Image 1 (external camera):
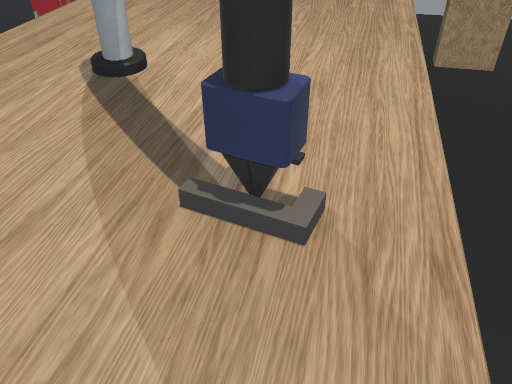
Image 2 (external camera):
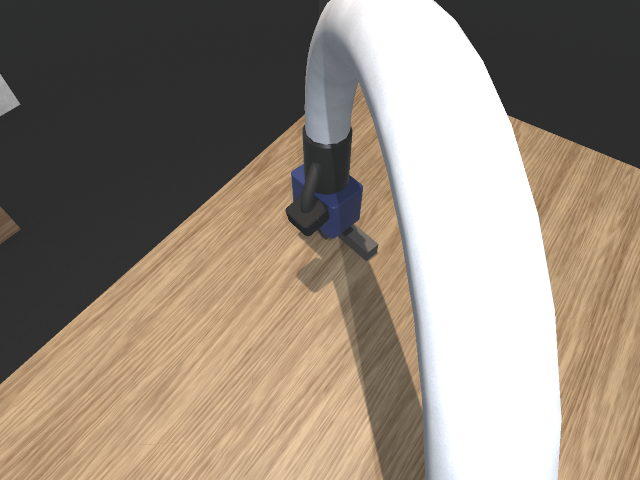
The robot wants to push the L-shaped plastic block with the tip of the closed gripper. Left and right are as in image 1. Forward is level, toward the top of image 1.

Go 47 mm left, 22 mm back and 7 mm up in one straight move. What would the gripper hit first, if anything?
The L-shaped plastic block
